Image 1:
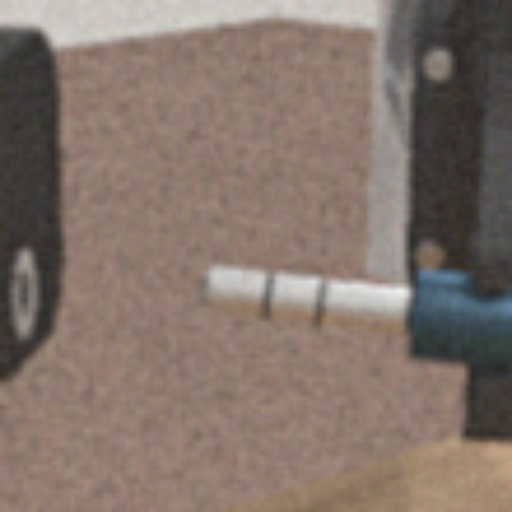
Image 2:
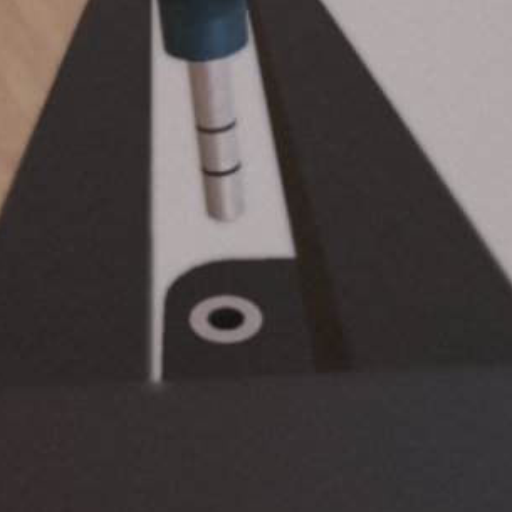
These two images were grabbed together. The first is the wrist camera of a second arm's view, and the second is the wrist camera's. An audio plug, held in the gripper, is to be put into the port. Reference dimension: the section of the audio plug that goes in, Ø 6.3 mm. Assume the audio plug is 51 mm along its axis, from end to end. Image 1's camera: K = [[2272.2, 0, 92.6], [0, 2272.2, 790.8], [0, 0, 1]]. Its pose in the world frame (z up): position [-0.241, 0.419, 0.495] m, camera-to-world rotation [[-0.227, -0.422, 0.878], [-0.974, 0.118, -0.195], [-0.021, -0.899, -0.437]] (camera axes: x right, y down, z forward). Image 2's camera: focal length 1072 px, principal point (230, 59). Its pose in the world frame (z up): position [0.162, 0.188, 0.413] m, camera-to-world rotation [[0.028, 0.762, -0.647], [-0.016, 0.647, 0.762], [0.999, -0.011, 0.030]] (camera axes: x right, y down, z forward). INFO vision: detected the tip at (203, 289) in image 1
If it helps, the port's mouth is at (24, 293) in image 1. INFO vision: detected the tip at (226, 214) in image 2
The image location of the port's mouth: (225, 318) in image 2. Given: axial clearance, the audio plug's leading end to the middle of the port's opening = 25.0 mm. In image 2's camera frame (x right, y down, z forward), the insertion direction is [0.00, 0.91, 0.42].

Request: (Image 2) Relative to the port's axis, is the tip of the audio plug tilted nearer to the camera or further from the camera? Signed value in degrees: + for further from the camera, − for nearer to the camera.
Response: 2
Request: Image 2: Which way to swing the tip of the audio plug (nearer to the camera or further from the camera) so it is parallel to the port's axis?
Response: nearer
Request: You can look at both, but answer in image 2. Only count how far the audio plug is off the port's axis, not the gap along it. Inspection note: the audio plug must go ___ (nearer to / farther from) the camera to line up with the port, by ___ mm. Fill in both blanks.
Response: Farther from, 6.0 mm
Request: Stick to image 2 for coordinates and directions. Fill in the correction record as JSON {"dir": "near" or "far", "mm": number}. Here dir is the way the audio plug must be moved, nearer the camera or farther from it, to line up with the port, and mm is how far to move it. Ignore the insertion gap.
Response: {"dir": "far", "mm": 6.0}
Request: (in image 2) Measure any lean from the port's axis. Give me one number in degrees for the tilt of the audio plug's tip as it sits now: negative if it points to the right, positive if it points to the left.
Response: -6°
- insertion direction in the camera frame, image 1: [-0.98, -0.07, 0.19]
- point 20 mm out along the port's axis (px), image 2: (225, 220)
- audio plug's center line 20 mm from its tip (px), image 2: (213, 102)
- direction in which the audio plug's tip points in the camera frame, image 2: [0.10, 0.89, 0.44]
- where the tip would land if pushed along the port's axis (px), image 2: (226, 341)
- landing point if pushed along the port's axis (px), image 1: (34, 284)
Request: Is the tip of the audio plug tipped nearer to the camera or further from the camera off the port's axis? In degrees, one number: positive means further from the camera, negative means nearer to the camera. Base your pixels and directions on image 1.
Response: -3
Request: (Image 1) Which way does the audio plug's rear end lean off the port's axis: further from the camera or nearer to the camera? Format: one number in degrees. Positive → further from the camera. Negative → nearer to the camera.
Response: 3
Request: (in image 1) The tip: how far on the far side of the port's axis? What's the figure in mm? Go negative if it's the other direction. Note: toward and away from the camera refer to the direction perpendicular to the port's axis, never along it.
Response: 5.8
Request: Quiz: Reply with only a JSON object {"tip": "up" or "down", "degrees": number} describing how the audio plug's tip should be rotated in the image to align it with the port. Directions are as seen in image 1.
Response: {"tip": "down", "degrees": 5}
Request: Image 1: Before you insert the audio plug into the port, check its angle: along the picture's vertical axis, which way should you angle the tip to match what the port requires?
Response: Down
